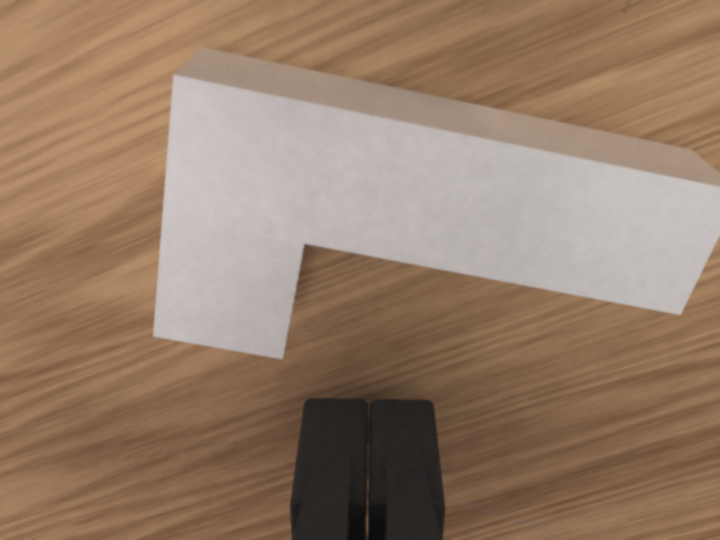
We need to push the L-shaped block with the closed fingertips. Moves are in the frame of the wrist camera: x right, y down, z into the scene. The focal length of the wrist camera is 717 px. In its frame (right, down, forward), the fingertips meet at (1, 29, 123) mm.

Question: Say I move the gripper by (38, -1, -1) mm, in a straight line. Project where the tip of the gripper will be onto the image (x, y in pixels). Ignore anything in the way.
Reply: (592, 431)

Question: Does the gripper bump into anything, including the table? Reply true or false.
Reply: false
